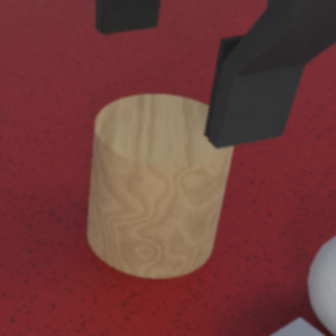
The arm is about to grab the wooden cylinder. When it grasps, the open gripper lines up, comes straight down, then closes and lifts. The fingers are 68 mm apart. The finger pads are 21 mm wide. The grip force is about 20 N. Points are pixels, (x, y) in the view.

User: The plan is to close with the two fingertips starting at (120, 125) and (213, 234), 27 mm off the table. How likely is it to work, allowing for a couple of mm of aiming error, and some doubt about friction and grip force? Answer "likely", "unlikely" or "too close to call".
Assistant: likely
